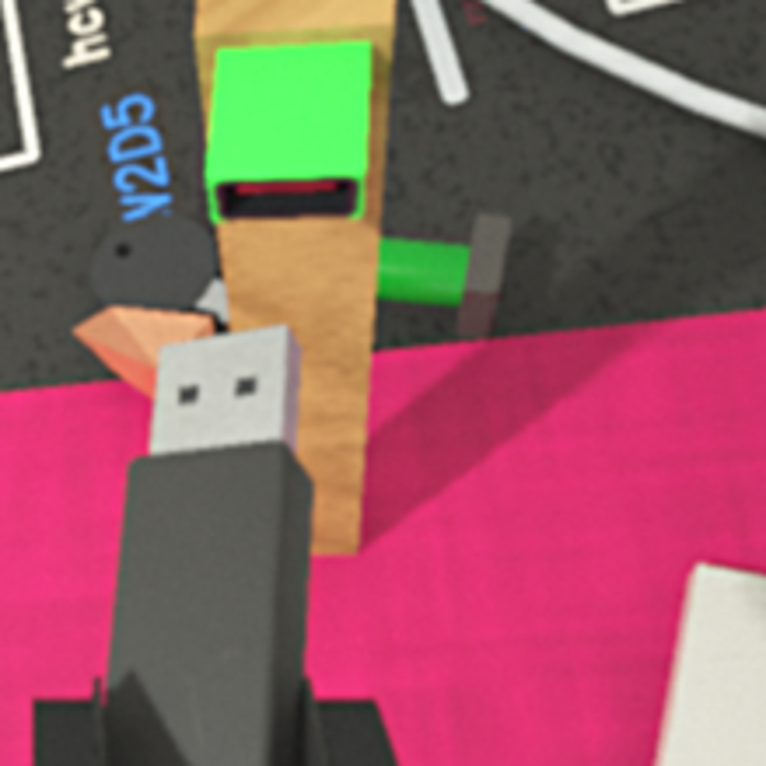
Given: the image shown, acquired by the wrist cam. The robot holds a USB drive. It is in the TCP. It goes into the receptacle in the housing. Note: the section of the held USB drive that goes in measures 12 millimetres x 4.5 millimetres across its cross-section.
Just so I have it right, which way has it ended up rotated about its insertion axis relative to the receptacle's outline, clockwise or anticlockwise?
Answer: Anticlockwise
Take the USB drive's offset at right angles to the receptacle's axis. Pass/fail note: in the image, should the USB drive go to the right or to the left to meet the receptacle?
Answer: To the right
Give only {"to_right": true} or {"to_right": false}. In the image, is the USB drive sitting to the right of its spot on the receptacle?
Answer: {"to_right": false}
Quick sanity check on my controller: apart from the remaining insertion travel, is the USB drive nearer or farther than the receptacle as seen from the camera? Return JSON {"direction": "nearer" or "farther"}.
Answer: {"direction": "nearer"}
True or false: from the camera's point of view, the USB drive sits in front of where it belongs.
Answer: True
